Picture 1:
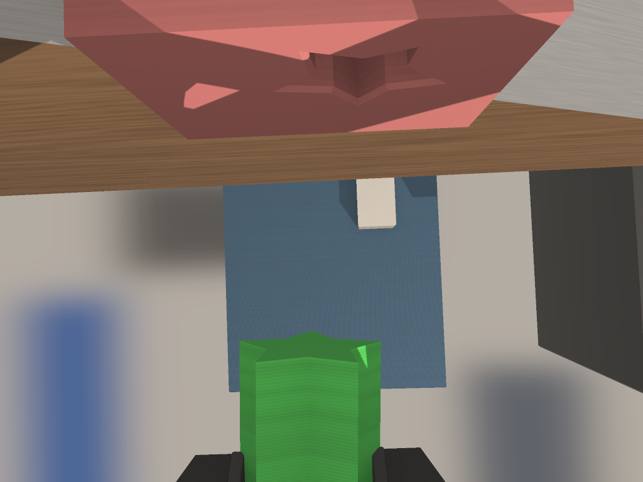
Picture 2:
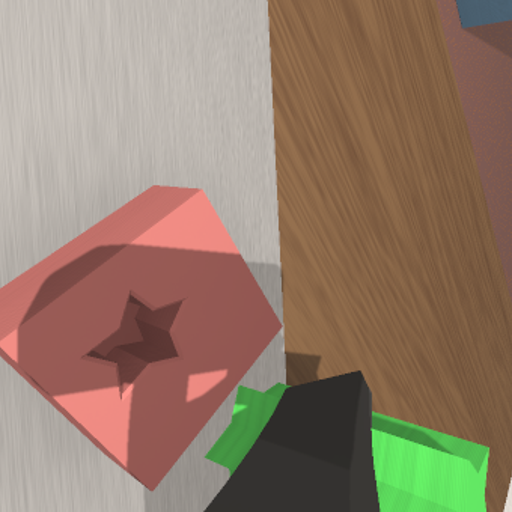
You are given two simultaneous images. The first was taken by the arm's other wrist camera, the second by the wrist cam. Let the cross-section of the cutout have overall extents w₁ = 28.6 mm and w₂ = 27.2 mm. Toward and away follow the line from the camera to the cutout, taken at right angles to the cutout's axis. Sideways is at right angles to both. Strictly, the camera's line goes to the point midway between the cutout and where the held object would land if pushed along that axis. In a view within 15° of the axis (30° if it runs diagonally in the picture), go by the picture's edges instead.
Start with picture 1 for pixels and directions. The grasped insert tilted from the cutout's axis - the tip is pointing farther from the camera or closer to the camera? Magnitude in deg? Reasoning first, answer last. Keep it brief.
If it were straight, the grasped insert would be seen about 98° from end-on
It's seen about 103° from end-on
Its tail end leans 103 - 98 = 5° farther from the camera, so its tip points closer to the camera
=> 5° closer

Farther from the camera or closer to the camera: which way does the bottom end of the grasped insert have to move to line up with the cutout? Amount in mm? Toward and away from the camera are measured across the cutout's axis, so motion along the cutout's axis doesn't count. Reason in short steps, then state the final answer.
Picture 1: tip at (309, 346), cutout at (361, 78)
Picture 2: tip at (247, 429), cutout at (144, 340)
Let g be the gap along the axis, d the offset away from picture 1's camera, and s the offset to the right in picture 1
s ≈ -10.5 mm
In picture 1 it looks 41.6 mm out along the axis: 0.95 g + 0.32 d + 0.02 s = 41.6
In picture 2 it looks 8.2 mm across the axis (down is positive): -0.95 d - 0.33 s = 8.2
Solving: g = 45.7 mm, d = -5.0 mm
=> 5.0 mm farther

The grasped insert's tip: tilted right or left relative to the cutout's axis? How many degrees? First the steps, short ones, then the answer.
Tip at (309, 346)
20 mm back along its center line: (309, 465)
If it were straight, that would be at (313, 470)
The difference has a component of 4.9 px left
At about 6.09 px/mm, that's 4.9 / 6.09 = 0.8 mm
Its tail end leans asin(0.8 / 20) = 2° that way, so its tip points right
=> 2° right
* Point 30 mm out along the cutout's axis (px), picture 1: (368, 248)
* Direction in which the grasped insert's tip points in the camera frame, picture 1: [0.00, -1.00, -0.04]
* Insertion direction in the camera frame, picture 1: [-0.04, -1.00, 0.05]
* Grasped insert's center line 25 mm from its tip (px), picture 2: (331, 462)
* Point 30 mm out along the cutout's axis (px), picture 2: (204, 367)
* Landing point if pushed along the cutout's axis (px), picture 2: (148, 376)
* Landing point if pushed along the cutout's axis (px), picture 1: (299, 71)

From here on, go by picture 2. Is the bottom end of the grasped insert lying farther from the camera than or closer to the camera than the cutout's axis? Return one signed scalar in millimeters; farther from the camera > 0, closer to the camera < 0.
8.7
